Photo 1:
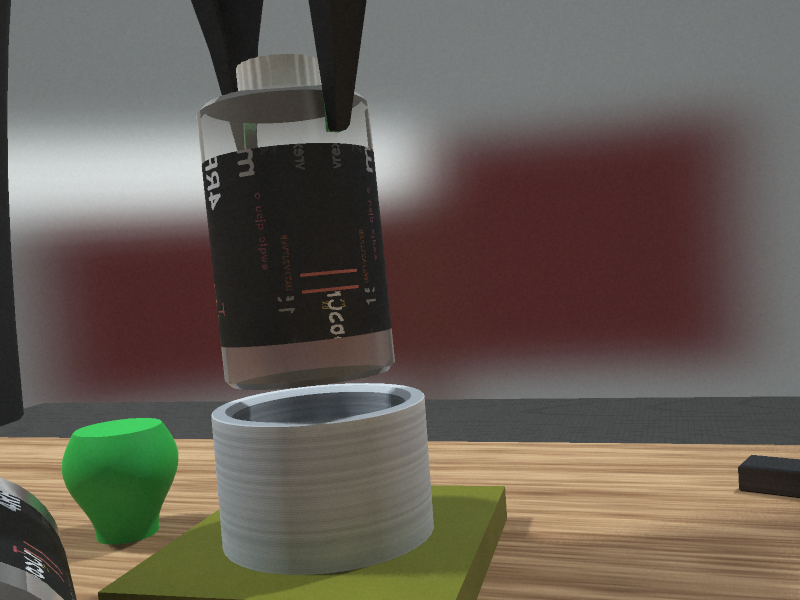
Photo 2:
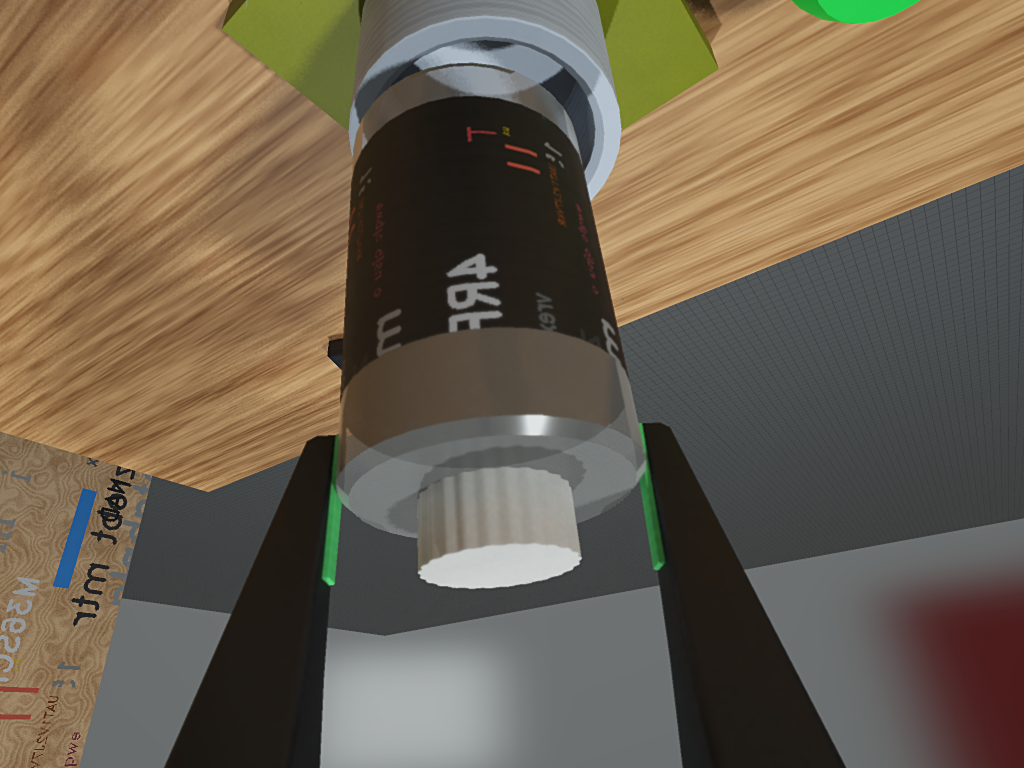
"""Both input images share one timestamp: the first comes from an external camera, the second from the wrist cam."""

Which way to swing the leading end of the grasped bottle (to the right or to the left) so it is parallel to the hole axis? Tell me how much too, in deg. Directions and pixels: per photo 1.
1° left
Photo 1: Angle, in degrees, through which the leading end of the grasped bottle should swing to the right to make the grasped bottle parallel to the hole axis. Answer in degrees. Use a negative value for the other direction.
-1
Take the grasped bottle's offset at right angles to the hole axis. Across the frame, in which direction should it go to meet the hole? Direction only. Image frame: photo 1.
right
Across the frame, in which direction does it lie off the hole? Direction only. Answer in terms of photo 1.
left
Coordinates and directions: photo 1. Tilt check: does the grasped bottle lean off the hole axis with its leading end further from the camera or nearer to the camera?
nearer
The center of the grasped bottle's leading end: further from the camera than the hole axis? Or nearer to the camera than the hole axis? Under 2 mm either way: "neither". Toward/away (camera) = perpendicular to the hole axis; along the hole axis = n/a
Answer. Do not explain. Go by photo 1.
nearer
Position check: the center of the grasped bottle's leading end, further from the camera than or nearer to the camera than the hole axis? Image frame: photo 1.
nearer
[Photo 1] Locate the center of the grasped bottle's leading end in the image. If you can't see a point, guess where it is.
(311, 376)
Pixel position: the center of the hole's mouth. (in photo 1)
(319, 401)
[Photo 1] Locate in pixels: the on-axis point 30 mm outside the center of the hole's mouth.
(311, 308)
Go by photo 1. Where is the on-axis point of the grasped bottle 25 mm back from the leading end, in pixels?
(303, 296)
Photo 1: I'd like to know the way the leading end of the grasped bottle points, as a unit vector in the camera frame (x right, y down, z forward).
[0.10, 0.99, 0.02]
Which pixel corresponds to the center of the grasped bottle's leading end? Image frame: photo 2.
(466, 161)
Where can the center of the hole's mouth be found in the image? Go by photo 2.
(486, 151)
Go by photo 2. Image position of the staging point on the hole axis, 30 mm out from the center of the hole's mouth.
(490, 240)
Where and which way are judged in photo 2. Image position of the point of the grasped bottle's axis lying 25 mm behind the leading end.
(473, 239)
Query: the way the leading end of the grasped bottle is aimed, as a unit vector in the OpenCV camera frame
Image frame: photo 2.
[-0.09, -0.86, 0.50]
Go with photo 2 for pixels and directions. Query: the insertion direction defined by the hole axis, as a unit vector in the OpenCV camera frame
[-0.05, -0.86, 0.50]
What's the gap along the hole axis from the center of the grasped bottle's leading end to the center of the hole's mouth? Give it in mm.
9.2 mm
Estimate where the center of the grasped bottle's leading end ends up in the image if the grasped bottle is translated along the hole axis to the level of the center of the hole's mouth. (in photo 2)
(466, 135)
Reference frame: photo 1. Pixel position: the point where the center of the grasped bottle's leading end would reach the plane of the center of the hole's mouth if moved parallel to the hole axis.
(313, 405)
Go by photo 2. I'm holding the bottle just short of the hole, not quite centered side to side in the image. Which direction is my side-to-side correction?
Rightward.
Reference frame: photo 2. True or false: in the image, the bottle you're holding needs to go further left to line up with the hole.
False
